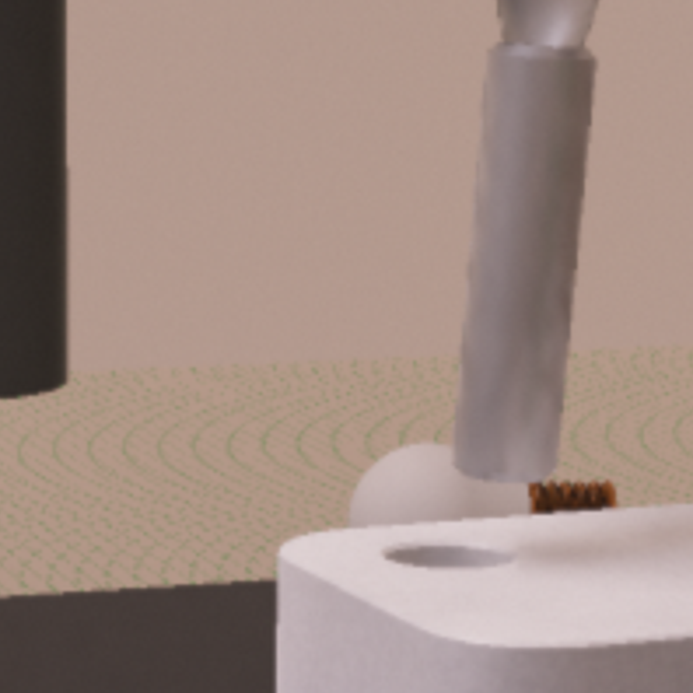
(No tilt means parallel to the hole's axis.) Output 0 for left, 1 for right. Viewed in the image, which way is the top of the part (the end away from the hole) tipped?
1

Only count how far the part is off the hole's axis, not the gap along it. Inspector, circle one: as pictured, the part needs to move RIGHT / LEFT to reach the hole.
Left

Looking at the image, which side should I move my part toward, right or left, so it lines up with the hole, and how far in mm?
Left, 4.3 mm

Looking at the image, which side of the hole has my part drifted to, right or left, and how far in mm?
Right, 4.3 mm
